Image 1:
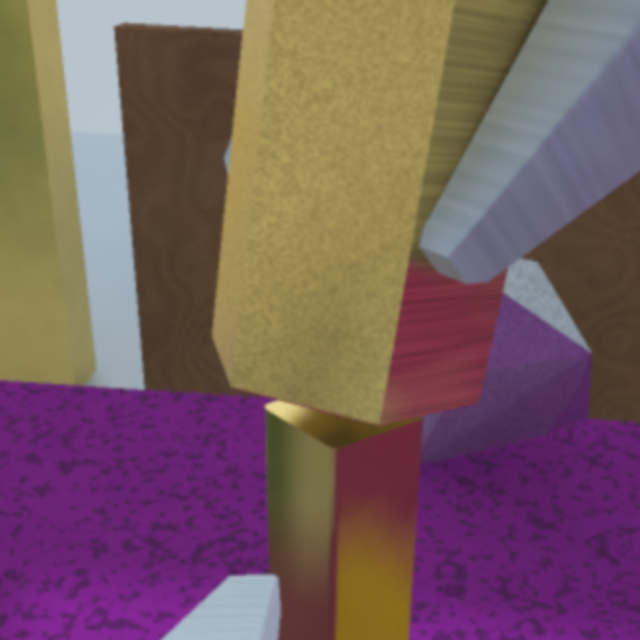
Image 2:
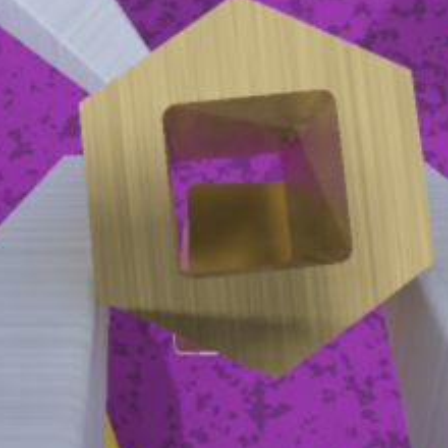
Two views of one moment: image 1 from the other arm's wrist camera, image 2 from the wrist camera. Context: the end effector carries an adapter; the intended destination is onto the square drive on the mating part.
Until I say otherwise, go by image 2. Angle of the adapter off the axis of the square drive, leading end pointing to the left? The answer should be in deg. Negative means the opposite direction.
-1.1

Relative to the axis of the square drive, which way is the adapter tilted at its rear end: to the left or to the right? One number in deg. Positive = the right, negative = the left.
-1.1

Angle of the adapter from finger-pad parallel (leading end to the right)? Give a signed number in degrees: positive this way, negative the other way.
1.3

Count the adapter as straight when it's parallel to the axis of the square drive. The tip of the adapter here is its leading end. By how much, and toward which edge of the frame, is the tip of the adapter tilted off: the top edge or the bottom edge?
8.7° toward the top edge

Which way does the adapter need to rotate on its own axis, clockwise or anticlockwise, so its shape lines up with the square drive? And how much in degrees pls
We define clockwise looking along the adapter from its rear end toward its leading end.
Clockwise, 4.3 degrees

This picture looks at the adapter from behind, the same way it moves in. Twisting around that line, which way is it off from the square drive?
Counterclockwise.

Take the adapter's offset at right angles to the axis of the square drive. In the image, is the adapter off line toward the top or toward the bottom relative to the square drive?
Toward the top

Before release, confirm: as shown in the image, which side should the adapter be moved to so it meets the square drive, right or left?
Right
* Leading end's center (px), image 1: (342, 371)
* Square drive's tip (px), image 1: (344, 411)
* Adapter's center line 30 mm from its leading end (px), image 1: (391, 63)
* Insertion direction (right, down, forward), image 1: [-0.05, 0.87, 0.50]
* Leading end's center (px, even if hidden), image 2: (231, 212)
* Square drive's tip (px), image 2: (239, 232)
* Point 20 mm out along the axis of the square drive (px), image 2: (253, 198)
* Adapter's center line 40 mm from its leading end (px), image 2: (252, 189)
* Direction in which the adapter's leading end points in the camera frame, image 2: [0.01, 0.18, 0.98]
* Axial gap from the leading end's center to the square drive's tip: 5.6 mm
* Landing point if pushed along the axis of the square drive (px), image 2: (228, 221)
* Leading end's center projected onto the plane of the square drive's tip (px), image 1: (341, 419)
